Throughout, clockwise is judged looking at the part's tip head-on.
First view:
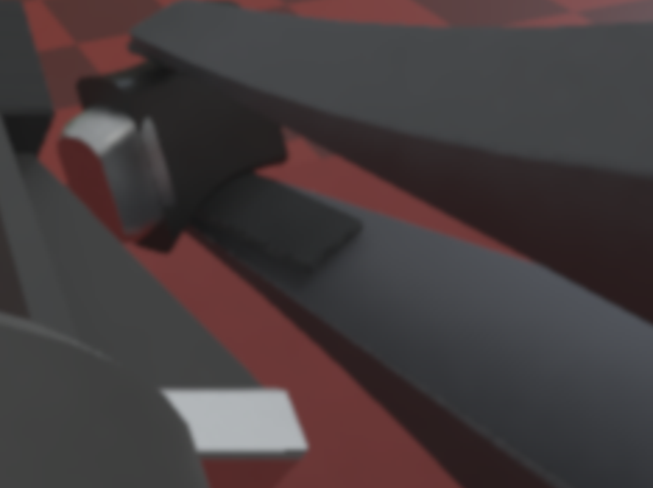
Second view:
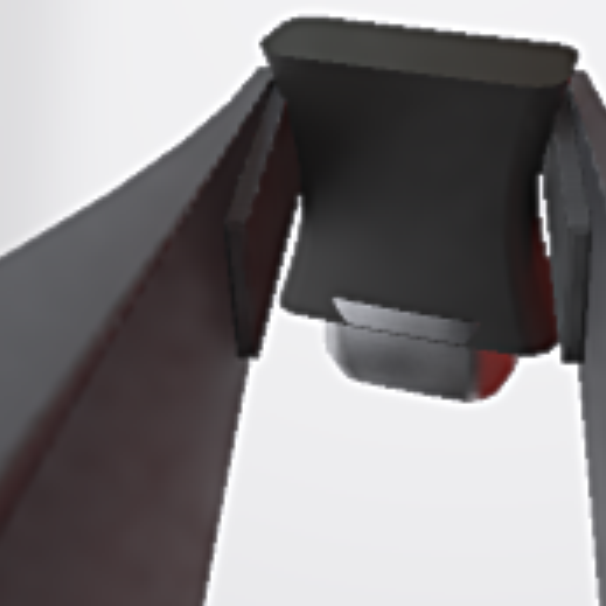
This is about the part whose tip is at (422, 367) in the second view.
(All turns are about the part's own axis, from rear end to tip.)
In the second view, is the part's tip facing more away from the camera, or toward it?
Away

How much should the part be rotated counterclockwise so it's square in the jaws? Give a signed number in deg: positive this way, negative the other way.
-16.0

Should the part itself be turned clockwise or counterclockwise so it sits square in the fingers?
Clockwise
